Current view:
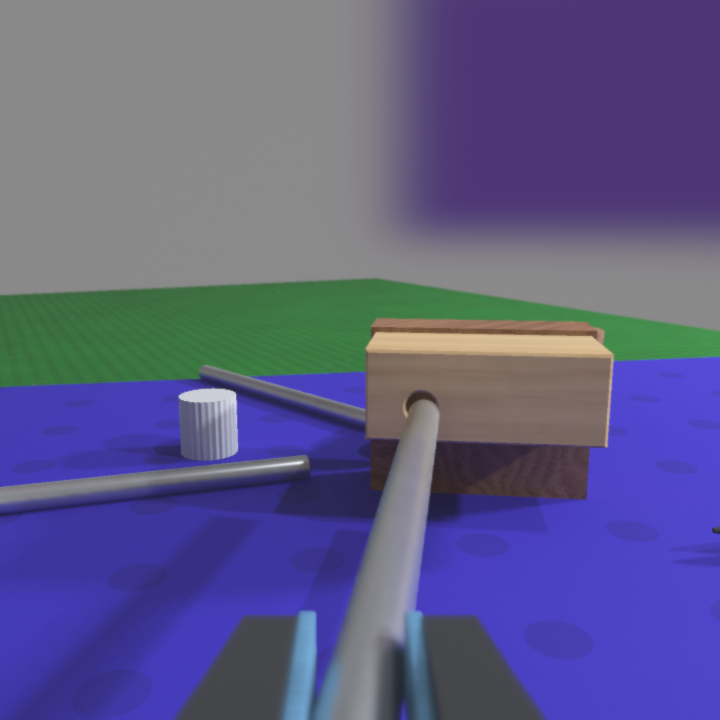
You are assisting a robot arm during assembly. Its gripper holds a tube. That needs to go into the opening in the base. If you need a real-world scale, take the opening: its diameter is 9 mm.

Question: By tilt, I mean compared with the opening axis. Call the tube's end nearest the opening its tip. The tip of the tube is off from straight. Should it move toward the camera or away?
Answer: toward
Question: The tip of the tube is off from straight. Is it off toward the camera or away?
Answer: away
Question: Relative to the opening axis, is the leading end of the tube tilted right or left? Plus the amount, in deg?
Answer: right, 1°
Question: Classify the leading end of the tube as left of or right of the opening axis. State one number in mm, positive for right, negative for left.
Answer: 1.1
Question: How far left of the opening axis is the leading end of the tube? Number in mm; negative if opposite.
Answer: -1.1
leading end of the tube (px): (424, 414)
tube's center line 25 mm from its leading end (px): (418, 437)
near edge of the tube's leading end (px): (426, 399)
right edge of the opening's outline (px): (436, 409)
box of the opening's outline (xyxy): [405, 392, 436, 422]
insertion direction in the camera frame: [0.12, -0.20, 0.97]
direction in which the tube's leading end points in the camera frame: [0.14, -0.15, 0.98]
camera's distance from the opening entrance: 20.7 cm
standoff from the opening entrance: 7.3 mm
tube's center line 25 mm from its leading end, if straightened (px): (420, 442)
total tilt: 3°
